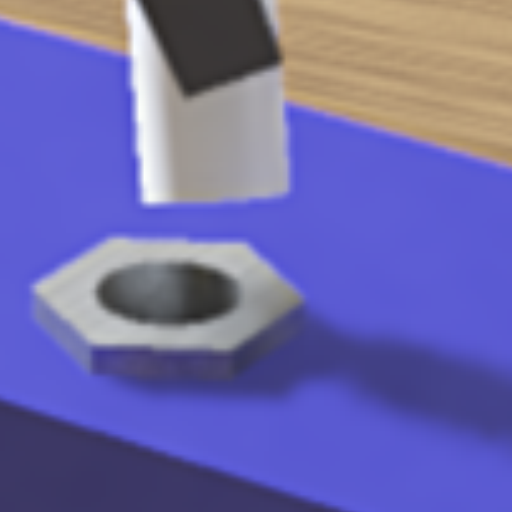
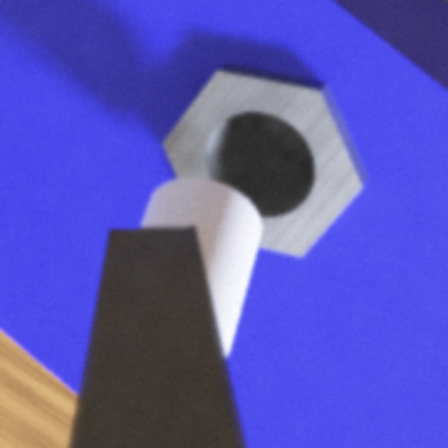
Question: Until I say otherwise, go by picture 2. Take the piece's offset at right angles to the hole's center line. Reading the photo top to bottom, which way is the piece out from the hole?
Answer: Toward the bottom

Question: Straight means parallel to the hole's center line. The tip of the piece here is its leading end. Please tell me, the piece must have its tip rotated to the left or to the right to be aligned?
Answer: To the right.

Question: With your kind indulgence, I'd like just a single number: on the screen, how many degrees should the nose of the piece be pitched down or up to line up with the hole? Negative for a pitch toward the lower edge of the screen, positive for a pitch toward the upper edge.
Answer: -21°

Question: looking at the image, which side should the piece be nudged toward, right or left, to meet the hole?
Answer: right

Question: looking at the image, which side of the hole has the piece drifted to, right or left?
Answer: left
